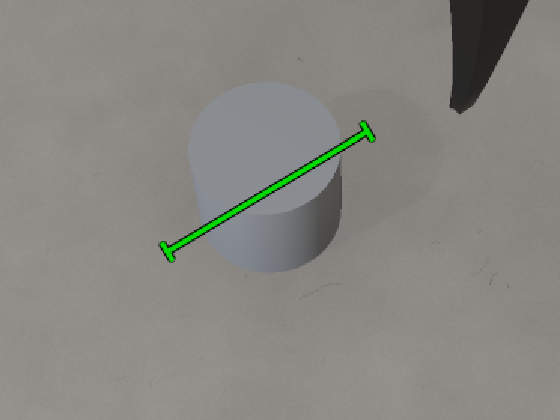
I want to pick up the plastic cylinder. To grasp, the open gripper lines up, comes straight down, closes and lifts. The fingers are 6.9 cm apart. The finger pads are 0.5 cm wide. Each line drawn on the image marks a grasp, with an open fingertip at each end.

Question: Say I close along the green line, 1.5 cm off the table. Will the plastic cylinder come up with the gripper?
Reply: Yes
